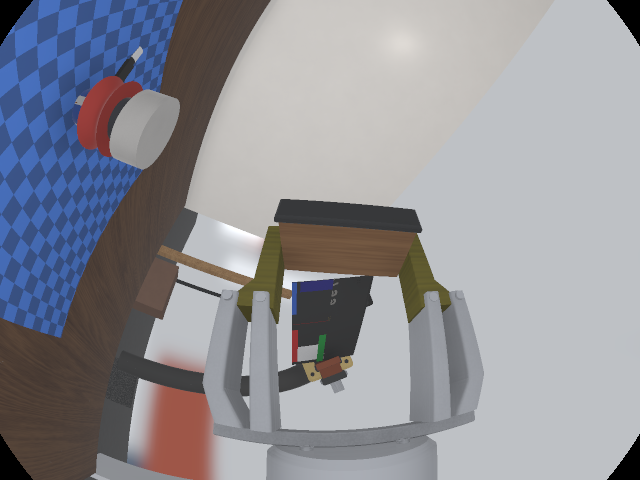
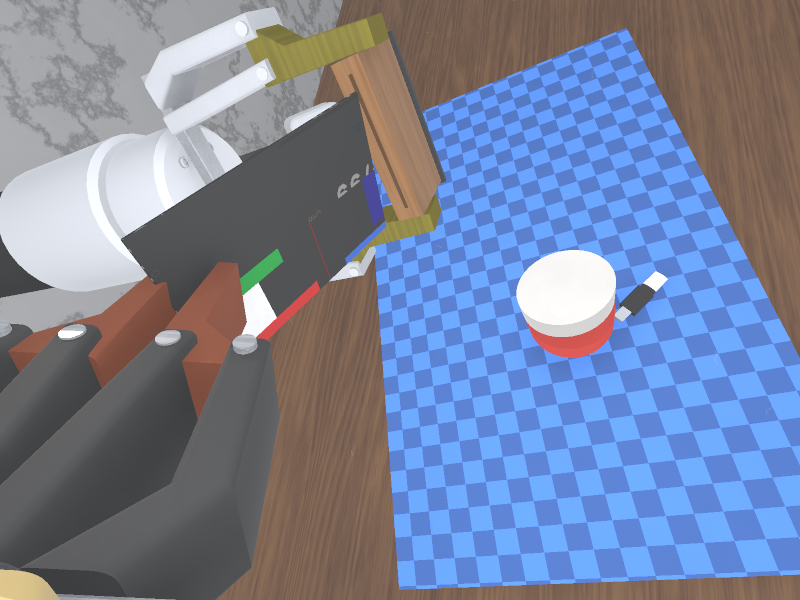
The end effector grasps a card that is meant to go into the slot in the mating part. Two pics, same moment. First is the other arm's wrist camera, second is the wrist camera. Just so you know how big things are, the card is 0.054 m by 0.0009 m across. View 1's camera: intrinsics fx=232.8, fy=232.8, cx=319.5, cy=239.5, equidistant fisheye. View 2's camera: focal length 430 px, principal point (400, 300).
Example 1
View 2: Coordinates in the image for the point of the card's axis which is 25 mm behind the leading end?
(329, 201)
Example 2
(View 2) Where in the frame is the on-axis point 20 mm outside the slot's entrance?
(363, 166)
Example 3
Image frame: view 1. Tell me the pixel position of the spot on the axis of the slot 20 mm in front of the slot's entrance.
(338, 285)
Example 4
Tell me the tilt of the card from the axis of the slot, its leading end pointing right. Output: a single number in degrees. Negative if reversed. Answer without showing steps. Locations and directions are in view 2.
18
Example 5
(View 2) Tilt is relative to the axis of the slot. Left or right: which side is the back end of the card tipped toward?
Left
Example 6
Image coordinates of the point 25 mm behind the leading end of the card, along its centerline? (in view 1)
(331, 308)
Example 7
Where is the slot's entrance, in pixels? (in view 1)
(341, 265)
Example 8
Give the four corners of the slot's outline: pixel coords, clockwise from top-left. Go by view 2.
(349, 77), (352, 75), (407, 205), (404, 206)
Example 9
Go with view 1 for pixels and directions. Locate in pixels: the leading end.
(335, 278)
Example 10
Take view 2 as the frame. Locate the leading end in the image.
(372, 166)
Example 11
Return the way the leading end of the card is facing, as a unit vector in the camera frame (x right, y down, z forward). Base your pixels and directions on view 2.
[0.56, -0.64, 0.52]
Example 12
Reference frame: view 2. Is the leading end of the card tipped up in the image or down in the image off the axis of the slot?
Up
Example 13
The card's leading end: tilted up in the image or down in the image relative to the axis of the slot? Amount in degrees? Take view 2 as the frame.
9° up
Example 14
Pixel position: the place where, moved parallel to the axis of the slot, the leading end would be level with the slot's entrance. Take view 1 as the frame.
(337, 265)
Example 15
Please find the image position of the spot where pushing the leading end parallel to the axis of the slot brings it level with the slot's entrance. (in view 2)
(384, 152)
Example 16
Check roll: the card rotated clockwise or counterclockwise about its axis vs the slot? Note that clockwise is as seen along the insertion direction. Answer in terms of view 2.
Clockwise
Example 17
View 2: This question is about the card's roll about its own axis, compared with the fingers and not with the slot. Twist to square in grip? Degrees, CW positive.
+14°
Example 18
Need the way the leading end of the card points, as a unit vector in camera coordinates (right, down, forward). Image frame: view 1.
[0.07, -0.90, -0.42]
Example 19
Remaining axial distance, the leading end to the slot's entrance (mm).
13.9 mm
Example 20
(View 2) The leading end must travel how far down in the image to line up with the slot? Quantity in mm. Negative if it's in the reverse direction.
-2.4
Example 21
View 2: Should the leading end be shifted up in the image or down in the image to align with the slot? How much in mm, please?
2.4 mm up
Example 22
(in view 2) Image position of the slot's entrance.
(380, 146)
